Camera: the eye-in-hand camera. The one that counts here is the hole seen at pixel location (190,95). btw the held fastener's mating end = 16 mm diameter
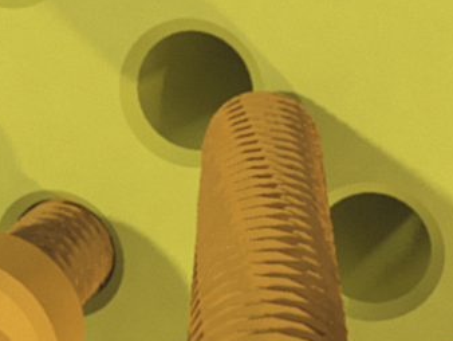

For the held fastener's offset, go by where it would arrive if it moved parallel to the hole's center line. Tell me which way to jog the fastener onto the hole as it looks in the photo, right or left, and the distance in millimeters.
Left, 11.0 millimeters
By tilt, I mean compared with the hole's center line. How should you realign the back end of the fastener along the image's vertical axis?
Tilt it up
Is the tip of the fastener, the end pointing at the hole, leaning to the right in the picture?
No
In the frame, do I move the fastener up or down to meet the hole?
up
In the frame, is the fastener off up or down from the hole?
down
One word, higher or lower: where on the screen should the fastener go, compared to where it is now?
higher
